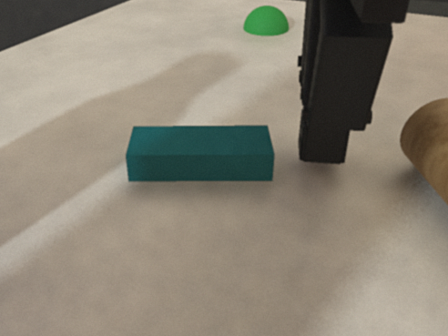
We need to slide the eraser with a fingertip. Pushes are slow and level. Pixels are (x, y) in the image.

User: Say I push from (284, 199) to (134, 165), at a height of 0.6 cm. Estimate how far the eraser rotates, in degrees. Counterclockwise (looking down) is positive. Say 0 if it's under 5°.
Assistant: -15
